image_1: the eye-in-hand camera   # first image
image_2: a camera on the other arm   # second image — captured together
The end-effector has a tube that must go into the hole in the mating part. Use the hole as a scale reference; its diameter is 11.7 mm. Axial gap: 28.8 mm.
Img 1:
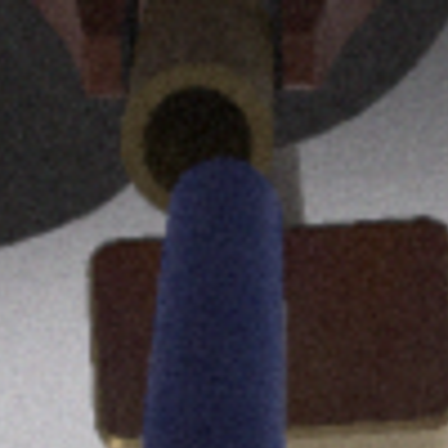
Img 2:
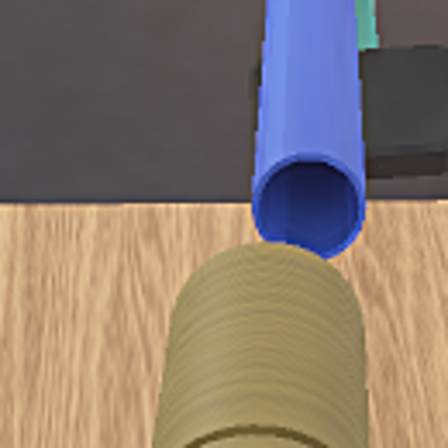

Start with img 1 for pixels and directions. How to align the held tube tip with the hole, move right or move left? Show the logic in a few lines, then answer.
Leading end at [224, 218], hole at [197, 144]
Gap along the axis ≈ 28.8 mm
Pushed straight in, it lands at [228, 137]
Its miss has a component of 31.2 px right
Scale that way ≈ 9.67 px/mm
Offset = 31.2 / 9.67 = 3.2 mm
Answer: left
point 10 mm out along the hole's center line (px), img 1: [195, 171]
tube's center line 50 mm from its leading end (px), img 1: [215, 405]
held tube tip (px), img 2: [309, 208]
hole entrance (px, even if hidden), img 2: [267, 334]
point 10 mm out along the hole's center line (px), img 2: [269, 284]
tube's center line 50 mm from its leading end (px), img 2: [310, 47]
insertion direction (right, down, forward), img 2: [-0.02, 0.56, -0.83]
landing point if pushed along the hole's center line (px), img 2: [307, 339]

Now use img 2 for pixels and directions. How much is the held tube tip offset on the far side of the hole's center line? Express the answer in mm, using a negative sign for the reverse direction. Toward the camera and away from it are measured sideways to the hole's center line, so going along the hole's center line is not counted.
0.4
